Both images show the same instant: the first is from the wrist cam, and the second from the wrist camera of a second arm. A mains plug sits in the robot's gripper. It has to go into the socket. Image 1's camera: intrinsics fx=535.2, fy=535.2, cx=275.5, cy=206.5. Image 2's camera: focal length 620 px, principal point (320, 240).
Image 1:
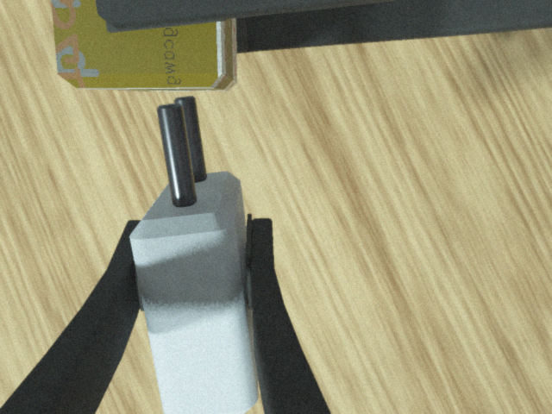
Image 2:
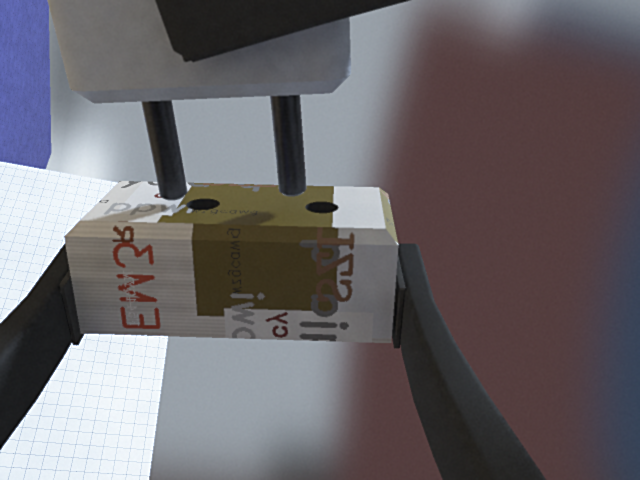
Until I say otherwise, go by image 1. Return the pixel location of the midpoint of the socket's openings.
(173, 89)
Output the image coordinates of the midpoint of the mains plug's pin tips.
(177, 100)
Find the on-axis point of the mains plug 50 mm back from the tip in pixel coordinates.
(215, 343)
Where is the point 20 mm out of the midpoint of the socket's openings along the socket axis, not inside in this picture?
(179, 202)
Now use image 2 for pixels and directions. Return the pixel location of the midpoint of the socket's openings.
(262, 205)
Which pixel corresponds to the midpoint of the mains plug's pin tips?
(233, 193)
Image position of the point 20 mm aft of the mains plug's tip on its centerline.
(216, 67)
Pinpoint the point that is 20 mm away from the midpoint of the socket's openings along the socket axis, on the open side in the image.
(259, 77)
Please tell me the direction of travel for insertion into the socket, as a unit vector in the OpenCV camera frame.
[-0.02, 0.91, 0.41]
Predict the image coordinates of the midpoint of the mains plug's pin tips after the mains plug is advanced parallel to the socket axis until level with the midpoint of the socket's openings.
(233, 204)
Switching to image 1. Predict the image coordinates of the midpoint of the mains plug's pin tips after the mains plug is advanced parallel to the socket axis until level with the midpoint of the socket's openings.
(176, 90)
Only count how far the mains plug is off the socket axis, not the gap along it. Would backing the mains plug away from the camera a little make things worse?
Yes
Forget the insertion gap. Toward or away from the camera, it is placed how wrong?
Too far away from the camera
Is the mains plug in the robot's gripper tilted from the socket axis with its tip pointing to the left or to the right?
Left
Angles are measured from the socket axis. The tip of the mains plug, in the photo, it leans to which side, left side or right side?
left
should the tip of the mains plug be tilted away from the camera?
yes
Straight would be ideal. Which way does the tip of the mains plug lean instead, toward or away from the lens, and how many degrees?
Toward the lens, 2.8°
